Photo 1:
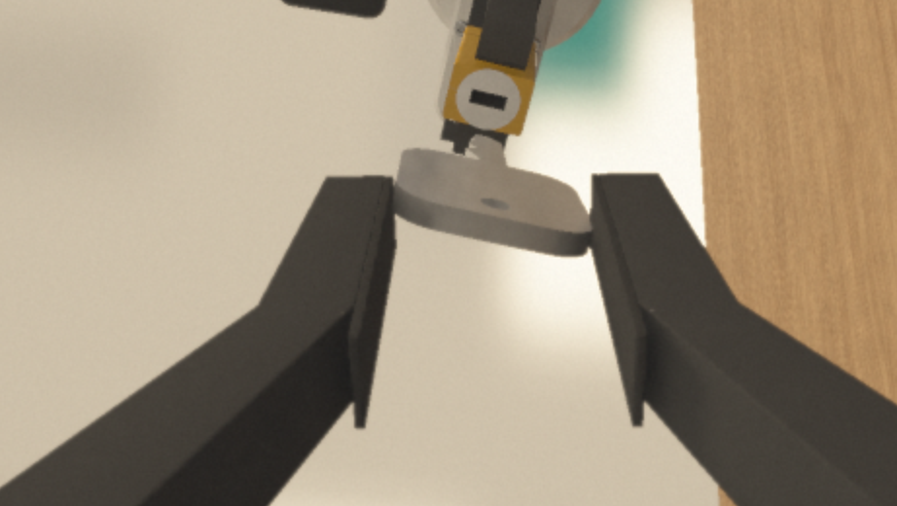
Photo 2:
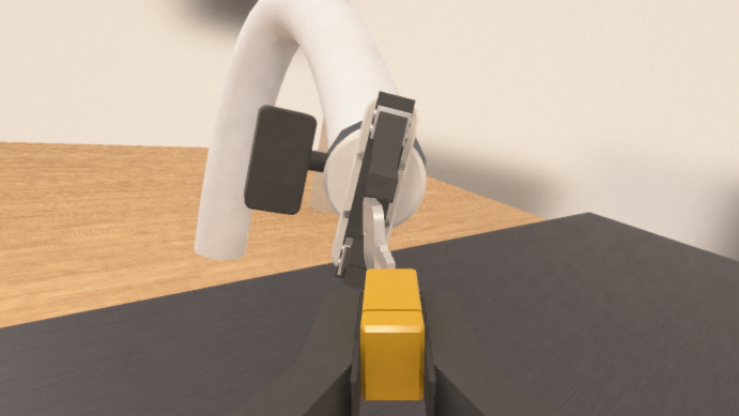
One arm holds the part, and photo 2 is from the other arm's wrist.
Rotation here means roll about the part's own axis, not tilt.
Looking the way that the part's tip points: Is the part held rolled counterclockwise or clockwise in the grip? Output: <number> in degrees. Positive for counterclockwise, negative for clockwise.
-14.2
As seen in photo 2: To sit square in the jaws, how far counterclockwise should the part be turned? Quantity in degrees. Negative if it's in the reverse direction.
-14.2
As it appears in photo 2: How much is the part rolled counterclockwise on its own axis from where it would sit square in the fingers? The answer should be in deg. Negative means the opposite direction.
14.2
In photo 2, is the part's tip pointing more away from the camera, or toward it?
toward
